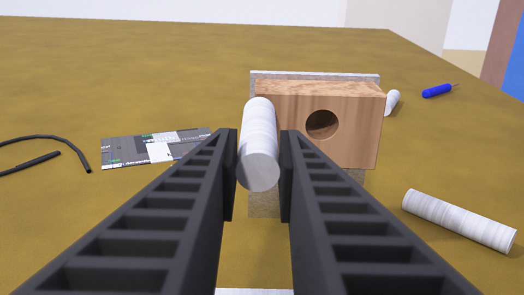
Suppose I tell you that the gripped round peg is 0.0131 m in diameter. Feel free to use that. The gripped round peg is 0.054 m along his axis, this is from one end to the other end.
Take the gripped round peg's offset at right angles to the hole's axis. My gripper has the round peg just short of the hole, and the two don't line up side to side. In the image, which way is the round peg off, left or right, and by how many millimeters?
Left, 25.1 mm
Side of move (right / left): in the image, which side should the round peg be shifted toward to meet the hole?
Right
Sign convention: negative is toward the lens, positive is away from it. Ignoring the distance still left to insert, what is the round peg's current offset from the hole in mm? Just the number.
-12.3
